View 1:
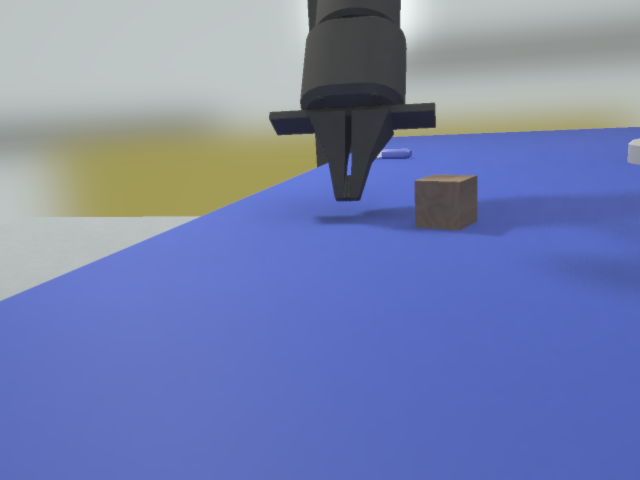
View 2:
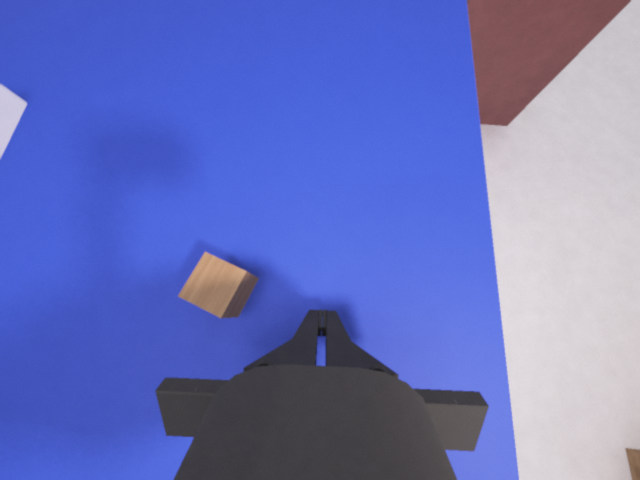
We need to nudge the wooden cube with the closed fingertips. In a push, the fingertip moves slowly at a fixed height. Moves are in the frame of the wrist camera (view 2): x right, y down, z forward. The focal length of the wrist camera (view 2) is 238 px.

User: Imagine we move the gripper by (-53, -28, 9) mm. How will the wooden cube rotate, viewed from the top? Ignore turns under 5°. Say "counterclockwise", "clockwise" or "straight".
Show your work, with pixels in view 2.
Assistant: The push goes from (322, 313) to (234, 263).
In view 2, it goes mostly left.
The center of mass is at (222, 286).
The push's line passes above the center of mass.
Pushing left, above the center of mass, turns it counterclockwise.
Answer: counterclockwise

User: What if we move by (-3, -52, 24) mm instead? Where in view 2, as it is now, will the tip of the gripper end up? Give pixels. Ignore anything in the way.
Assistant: (317, 225)

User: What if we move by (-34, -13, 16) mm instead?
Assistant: (268, 286)

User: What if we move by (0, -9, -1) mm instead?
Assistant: (322, 298)
